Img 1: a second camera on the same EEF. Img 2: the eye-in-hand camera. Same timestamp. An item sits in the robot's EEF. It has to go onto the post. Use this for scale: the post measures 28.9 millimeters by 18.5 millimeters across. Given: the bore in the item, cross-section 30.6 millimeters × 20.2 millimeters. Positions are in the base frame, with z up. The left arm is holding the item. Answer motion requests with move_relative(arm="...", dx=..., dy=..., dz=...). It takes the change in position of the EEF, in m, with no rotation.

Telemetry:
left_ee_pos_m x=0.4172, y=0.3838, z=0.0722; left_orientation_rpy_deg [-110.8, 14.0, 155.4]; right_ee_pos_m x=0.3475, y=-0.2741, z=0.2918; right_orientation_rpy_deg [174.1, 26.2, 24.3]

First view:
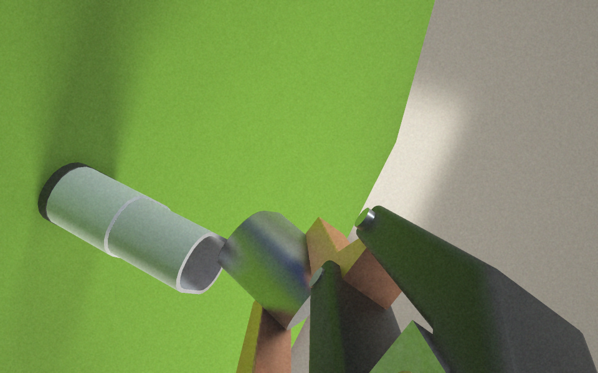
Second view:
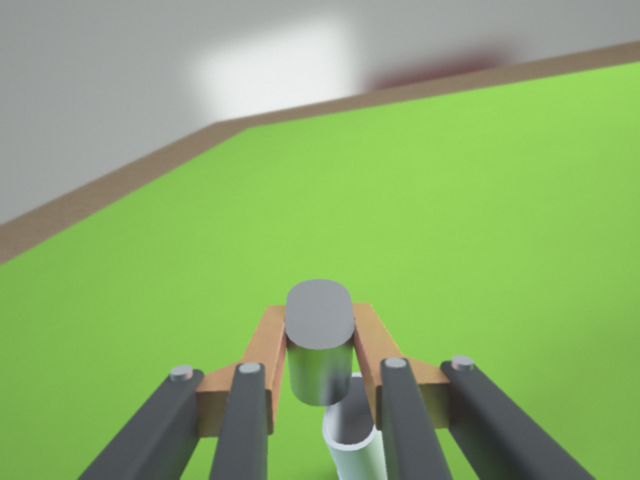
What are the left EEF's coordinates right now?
x=0.4172, y=0.3838, z=0.0722

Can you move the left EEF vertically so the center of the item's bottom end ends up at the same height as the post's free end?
move_relative(arm="left", dx=0.0000, dy=0.0000, dz=-0.0042)

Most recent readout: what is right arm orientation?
[174.1, 26.2, 24.3]

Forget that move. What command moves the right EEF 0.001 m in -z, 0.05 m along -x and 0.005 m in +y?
move_relative(arm="right", dx=-0.0500, dy=0.0050, dz=-0.0010)
